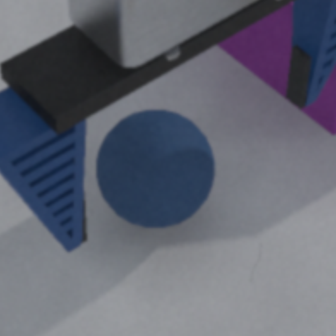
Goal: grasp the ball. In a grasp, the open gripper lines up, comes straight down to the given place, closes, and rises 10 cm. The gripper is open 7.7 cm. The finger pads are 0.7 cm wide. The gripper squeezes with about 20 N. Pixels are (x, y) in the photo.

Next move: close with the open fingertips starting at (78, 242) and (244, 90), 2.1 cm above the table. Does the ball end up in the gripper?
Yes.
